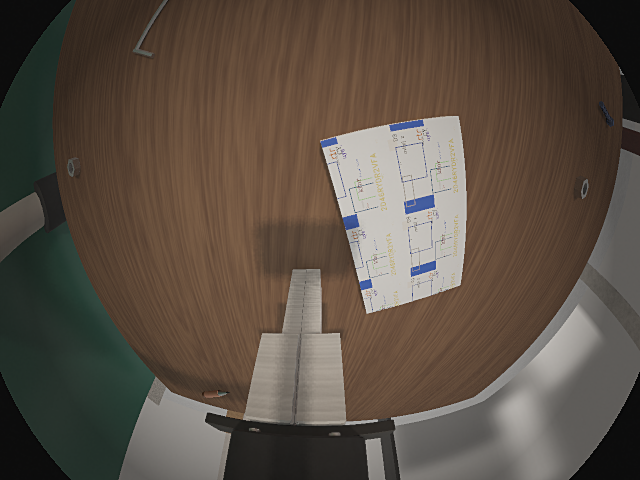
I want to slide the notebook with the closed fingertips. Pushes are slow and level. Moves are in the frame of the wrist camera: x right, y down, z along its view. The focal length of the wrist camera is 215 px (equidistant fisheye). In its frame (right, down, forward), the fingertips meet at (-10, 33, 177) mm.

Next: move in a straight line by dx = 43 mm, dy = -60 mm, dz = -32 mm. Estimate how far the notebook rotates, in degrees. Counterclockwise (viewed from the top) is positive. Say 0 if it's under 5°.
-21

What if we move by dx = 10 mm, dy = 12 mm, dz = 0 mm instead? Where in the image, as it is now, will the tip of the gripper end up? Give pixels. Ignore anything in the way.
(319, 294)
